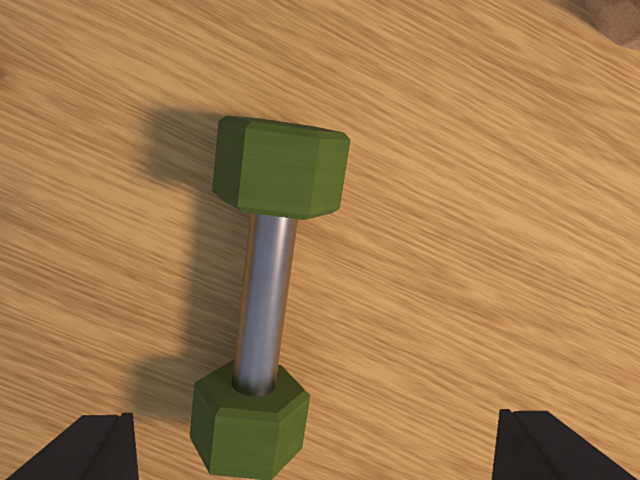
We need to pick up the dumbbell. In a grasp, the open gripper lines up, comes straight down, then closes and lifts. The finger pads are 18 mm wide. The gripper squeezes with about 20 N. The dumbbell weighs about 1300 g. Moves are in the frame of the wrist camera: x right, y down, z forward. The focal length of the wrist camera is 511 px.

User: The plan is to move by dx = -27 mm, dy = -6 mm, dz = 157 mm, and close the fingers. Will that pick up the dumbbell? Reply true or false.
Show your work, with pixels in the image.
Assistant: Open fingertips: [195, 310] and [337, 310]
Their height above the table: 35 mm
Way in: clear.
The fingers overlap it by 4 mm from their tips.
They meet a corner or a slope.
That's too steep for friction to hold.
Answer: false
